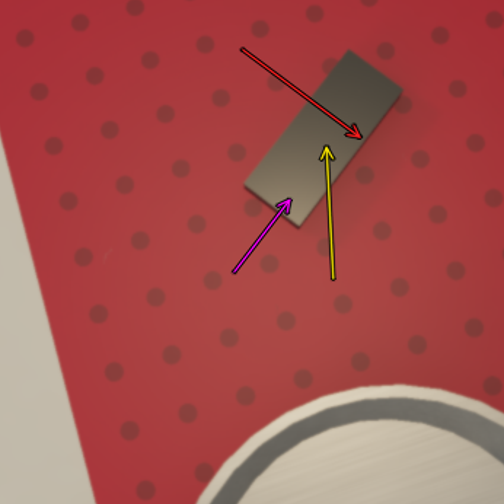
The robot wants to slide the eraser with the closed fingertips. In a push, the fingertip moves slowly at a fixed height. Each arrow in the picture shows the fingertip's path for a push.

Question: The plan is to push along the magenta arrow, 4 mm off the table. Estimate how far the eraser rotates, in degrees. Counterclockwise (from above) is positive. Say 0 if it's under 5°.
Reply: 0
